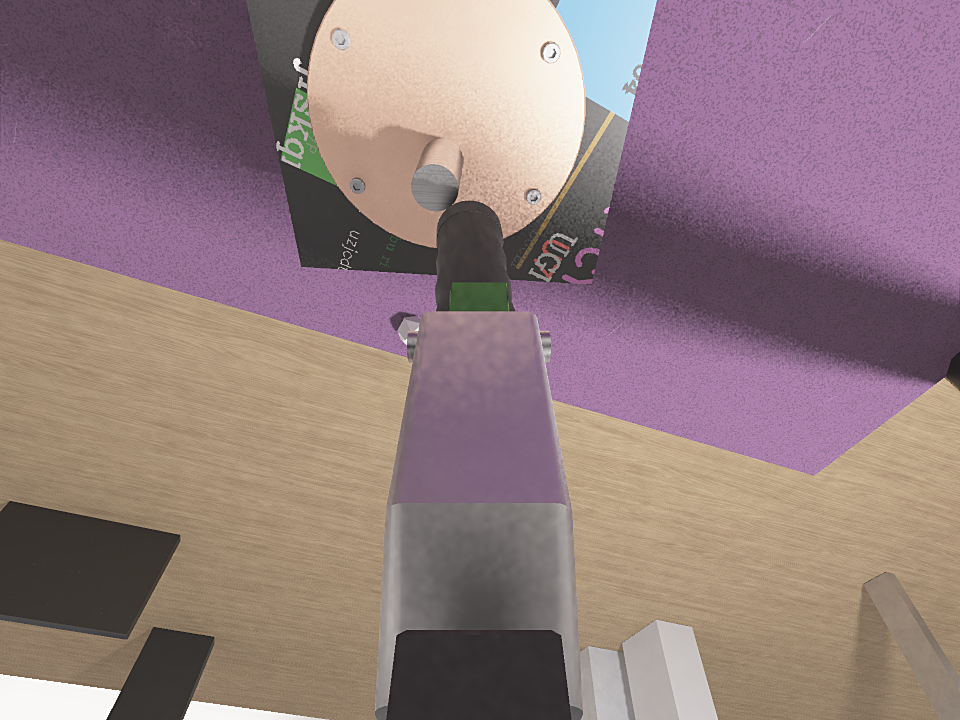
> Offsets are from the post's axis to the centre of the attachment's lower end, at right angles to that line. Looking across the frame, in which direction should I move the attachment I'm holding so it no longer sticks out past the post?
To the left.
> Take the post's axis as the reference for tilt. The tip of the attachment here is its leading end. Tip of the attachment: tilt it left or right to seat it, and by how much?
Right by 4°
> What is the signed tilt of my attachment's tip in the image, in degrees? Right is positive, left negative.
-4°
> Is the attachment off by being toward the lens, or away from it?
Away from the lens, 9.2 mm.
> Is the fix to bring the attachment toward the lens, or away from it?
Toward the lens, 9.2 mm.
